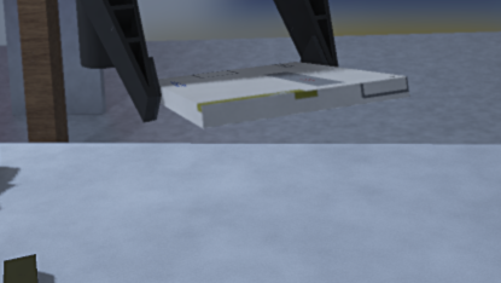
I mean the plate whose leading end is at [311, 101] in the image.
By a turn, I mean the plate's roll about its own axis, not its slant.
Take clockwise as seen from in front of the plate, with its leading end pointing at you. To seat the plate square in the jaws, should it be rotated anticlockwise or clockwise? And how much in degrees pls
1° anticlockwise
